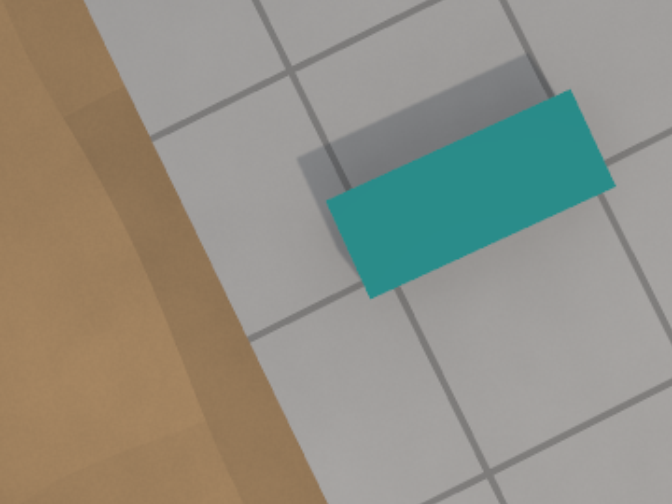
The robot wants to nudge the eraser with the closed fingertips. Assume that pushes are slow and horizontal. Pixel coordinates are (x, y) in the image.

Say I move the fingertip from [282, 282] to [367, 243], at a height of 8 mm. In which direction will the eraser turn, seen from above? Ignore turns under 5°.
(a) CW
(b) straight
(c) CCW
b
